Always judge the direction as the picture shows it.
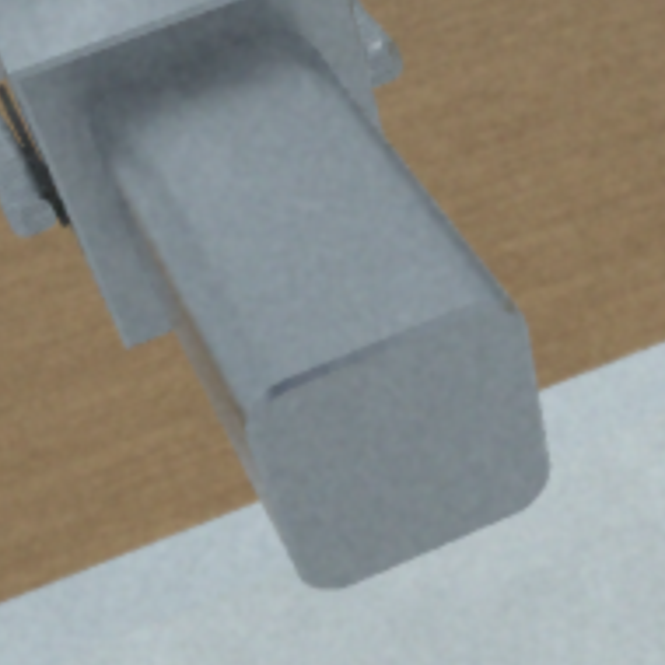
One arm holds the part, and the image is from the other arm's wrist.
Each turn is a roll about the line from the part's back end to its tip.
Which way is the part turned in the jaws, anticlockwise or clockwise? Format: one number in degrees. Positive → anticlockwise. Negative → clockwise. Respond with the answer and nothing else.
-2
